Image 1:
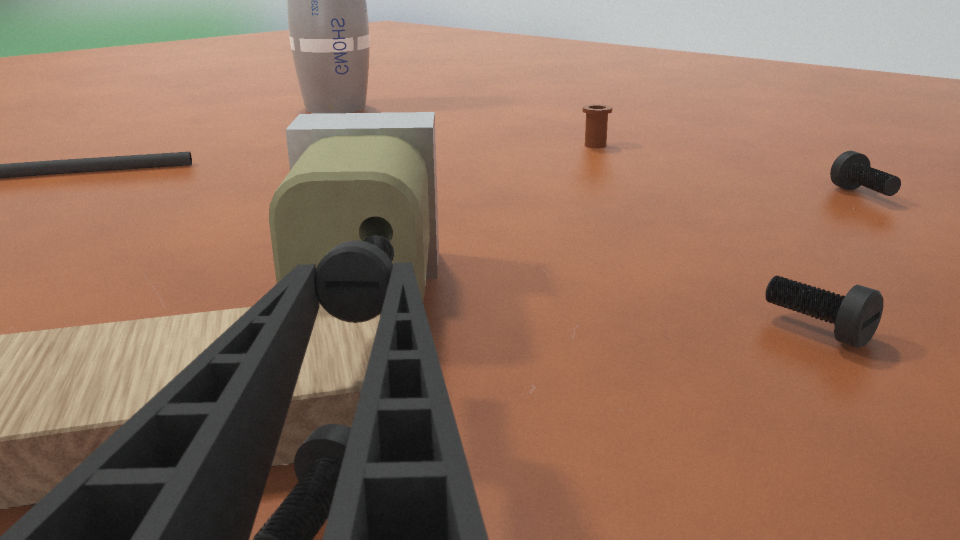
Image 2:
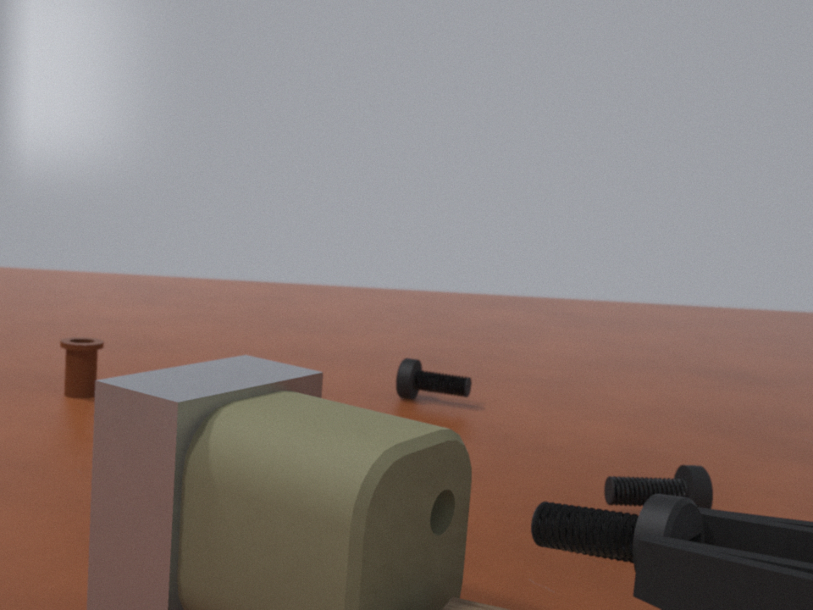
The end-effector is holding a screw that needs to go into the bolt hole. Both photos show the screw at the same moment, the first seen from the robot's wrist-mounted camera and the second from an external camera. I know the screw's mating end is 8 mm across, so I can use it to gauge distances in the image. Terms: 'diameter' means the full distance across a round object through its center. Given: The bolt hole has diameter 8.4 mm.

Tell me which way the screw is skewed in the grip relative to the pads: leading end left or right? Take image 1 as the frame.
right
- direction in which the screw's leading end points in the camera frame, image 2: [-0.79, -0.02, 0.62]
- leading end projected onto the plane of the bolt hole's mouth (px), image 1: (384,224)
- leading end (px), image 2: (542,523)
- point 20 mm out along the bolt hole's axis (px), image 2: (543,541)

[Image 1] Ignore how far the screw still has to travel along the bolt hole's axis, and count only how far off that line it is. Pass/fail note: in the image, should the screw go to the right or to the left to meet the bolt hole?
To the left

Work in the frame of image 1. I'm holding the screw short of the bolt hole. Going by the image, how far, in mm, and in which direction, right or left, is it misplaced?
1 mm, right
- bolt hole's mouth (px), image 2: (442,512)
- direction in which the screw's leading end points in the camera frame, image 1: [0.05, -0.27, 0.96]
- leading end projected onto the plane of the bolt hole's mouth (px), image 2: (450,498)
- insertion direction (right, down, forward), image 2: [-0.83, -0.14, 0.54]

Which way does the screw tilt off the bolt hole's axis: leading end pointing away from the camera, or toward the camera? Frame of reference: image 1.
away

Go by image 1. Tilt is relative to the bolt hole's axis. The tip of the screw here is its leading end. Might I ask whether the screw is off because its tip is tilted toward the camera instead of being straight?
No
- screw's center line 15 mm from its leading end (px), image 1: (363,270)
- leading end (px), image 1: (377,252)
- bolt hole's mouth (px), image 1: (375,232)
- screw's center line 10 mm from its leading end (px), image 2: (594,532)

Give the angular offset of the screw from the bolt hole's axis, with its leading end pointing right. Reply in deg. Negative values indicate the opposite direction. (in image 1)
6.6

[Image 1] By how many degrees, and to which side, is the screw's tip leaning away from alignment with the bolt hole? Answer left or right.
6.6 degrees, right

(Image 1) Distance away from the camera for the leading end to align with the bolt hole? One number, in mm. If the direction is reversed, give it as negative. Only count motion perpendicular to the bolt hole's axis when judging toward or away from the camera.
3

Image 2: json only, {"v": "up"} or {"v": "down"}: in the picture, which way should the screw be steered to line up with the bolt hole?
{"v": "down"}

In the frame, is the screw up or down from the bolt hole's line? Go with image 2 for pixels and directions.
It's up from the line in the frame.
